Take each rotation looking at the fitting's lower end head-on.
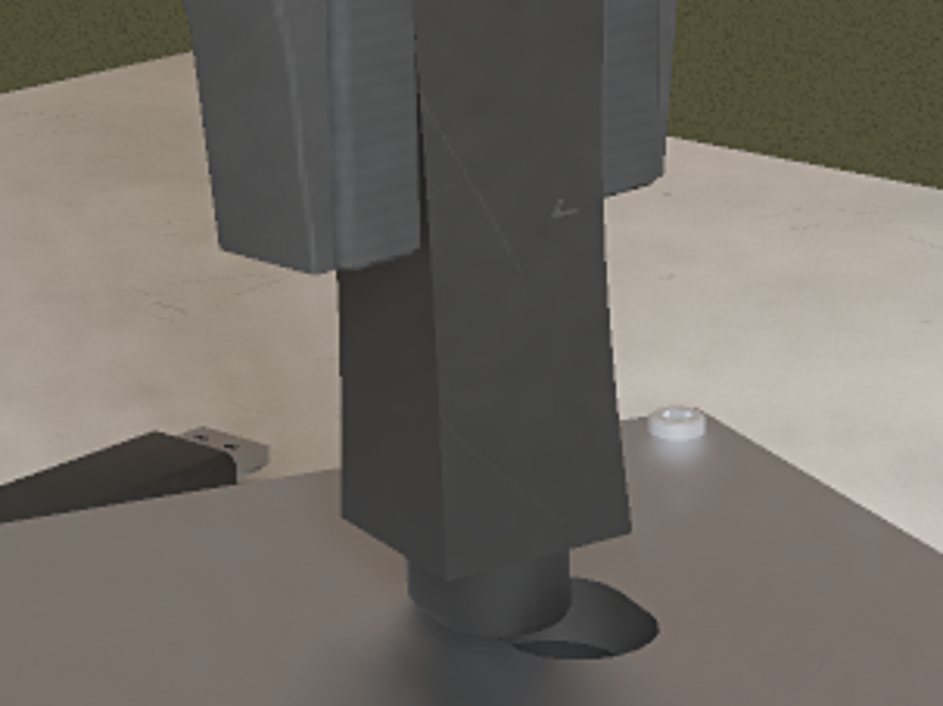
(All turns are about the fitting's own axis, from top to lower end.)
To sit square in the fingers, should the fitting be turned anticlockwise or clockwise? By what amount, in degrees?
clockwise, 16.8 degrees
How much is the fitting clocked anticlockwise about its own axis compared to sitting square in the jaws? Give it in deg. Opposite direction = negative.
16.8
